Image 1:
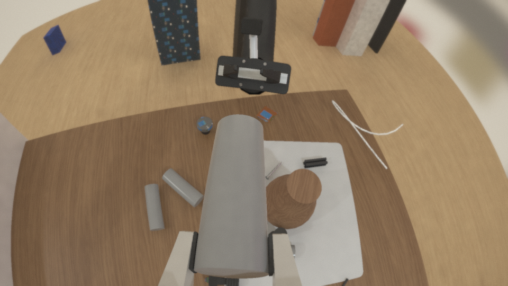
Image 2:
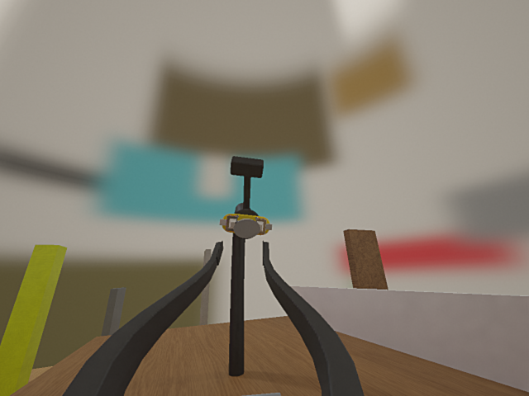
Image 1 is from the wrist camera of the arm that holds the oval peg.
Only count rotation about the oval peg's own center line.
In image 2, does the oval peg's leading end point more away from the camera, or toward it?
toward

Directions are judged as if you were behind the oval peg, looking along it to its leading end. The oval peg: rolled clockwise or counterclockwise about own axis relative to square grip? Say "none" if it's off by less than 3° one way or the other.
clockwise

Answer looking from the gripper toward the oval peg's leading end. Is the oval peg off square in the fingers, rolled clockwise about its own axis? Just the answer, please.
yes

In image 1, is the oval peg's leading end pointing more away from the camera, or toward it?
away

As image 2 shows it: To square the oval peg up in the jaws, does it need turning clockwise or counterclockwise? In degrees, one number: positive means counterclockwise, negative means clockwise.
-6
